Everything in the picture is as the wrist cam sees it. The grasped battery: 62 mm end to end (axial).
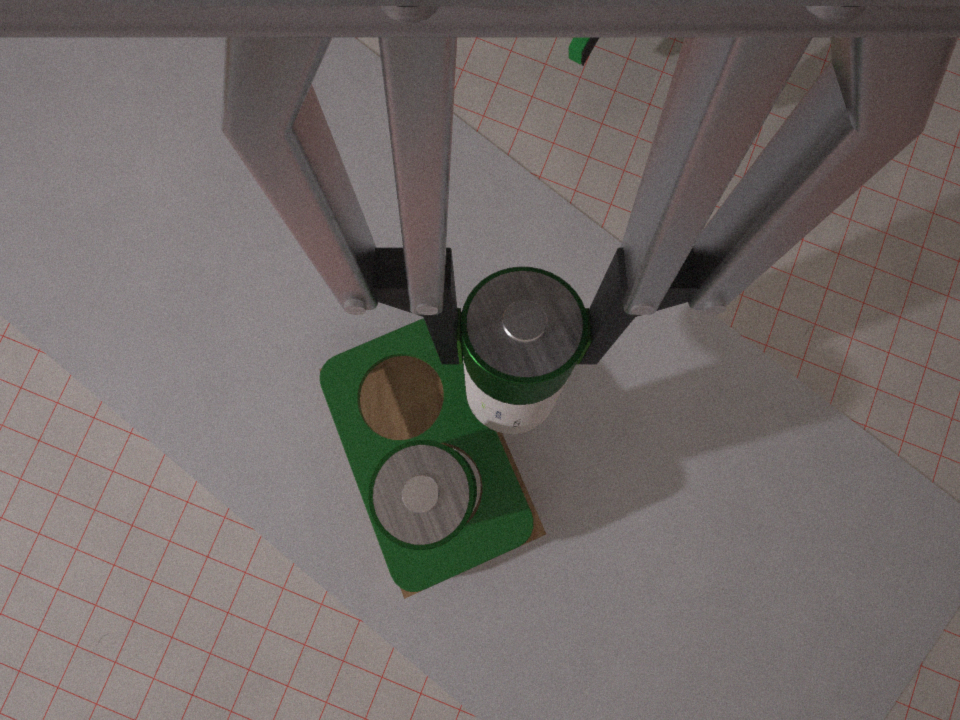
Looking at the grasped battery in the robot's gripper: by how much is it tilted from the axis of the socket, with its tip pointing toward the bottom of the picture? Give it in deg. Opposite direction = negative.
8
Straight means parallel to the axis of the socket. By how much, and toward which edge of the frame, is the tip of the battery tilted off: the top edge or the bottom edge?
8° toward the bottom edge
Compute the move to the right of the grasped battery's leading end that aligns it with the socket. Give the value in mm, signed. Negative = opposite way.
-44.5
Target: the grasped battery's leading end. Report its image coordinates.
(511, 389)
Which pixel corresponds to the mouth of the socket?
(400, 396)
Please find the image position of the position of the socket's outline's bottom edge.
(398, 439)
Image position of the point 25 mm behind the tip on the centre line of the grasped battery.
(515, 367)
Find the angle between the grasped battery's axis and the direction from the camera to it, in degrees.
17
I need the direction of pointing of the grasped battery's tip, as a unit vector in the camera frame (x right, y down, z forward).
[0.00, 0.34, 0.94]
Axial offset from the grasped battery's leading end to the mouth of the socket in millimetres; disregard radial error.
Can't tell exactly from nearly end-on: roughly 16 to 38 mm. A look from the side would help.
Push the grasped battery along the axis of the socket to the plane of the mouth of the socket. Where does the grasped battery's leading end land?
(509, 396)
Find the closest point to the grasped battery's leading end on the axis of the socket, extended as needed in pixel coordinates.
(391, 389)
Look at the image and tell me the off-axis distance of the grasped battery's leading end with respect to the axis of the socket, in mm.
44.5
